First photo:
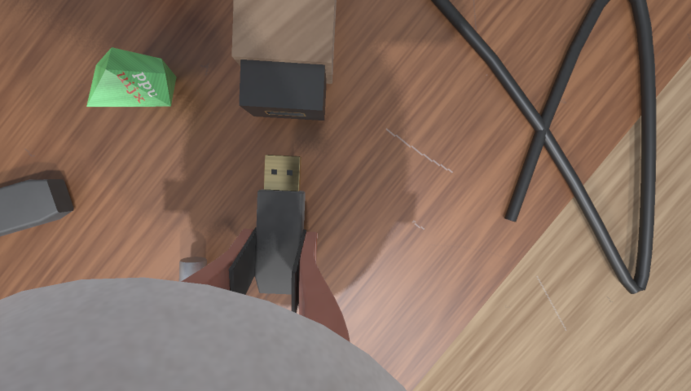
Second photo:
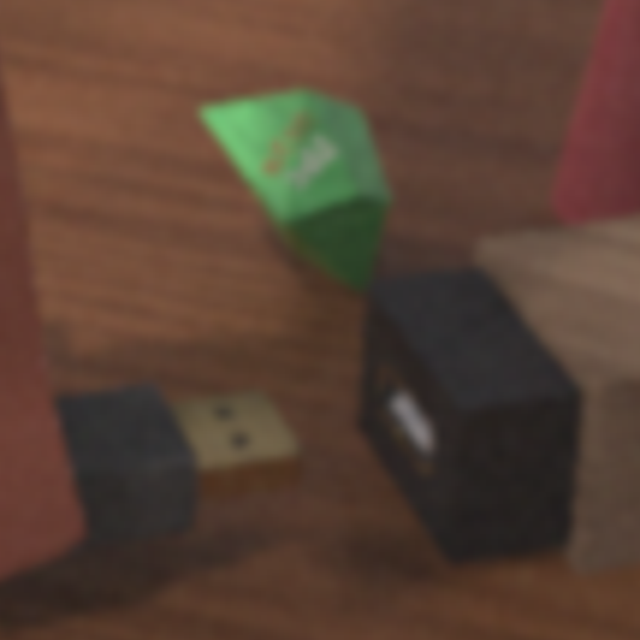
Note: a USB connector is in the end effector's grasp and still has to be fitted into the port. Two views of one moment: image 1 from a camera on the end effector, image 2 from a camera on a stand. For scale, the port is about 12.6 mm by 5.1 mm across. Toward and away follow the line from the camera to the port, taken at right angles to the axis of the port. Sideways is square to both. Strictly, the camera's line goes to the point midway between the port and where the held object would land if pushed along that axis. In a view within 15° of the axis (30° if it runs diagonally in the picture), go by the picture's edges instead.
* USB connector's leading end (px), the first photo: [283, 155]
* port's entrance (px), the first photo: [285, 113]
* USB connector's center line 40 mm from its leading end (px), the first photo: [279, 269]
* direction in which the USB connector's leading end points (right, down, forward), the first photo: [0.05, -1.00, -0.06]
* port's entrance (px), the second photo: [406, 419]
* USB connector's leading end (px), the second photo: [281, 437]
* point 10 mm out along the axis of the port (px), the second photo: [320, 432]
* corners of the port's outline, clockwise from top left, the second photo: [385, 367], [430, 431], [427, 473], [382, 408]
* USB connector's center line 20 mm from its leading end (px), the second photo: [103, 466]
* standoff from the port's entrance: 14.4 mm
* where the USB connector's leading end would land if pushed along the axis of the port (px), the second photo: [406, 418]
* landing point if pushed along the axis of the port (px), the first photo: [285, 113]
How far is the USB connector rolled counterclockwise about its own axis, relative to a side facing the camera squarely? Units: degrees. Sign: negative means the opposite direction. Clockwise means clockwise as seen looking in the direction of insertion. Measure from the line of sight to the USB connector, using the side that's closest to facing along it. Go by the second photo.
-35
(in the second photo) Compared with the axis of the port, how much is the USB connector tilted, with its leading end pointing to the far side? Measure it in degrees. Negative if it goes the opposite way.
0
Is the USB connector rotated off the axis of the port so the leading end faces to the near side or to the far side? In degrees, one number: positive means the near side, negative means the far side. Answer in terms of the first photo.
0
